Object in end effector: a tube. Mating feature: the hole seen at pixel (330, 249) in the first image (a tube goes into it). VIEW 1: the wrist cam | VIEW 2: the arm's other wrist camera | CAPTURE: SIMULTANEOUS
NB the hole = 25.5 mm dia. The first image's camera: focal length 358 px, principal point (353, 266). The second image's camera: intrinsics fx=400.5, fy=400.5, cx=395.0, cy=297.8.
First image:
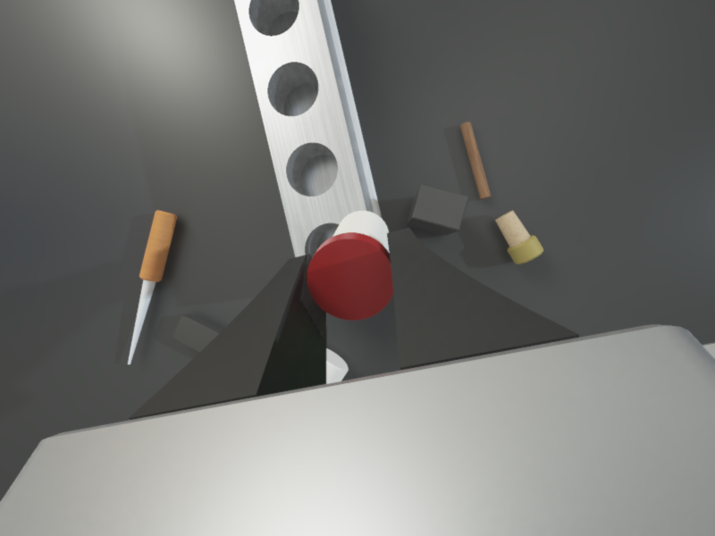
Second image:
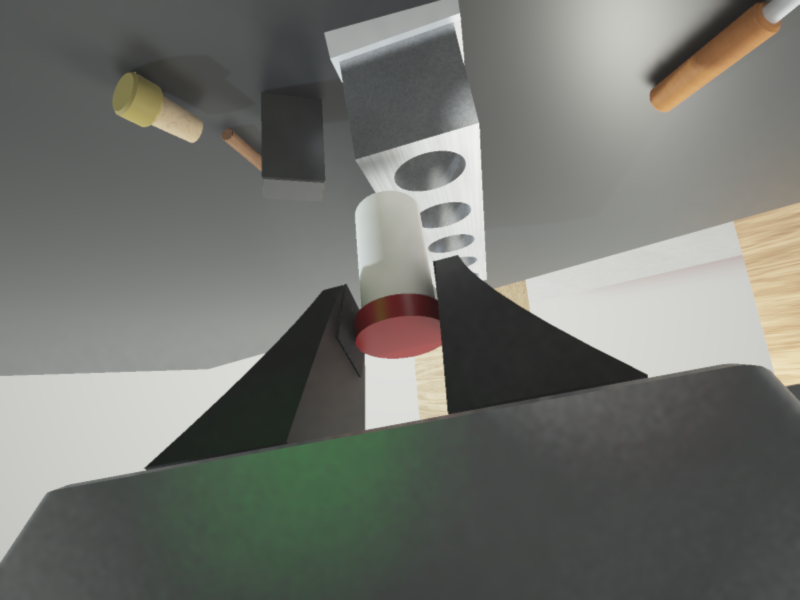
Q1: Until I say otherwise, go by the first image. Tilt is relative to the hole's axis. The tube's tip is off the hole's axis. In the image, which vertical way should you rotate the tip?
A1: Down
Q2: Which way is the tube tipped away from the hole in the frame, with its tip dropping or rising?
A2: rising
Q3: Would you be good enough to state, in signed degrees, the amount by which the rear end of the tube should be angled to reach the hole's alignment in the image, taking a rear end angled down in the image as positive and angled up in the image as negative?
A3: -18°
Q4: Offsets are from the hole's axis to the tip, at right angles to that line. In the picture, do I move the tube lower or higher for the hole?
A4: Move it lower in the picture.
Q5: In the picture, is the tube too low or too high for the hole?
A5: It's too high in the picture.
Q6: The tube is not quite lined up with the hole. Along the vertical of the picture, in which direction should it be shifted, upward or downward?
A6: Downward
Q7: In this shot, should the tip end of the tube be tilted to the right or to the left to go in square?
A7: It should be tilted to the right.
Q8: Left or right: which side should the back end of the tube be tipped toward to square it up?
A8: Left
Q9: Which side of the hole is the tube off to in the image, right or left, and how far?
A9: Right, 16.8 mm
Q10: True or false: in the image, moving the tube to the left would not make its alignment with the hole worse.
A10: True
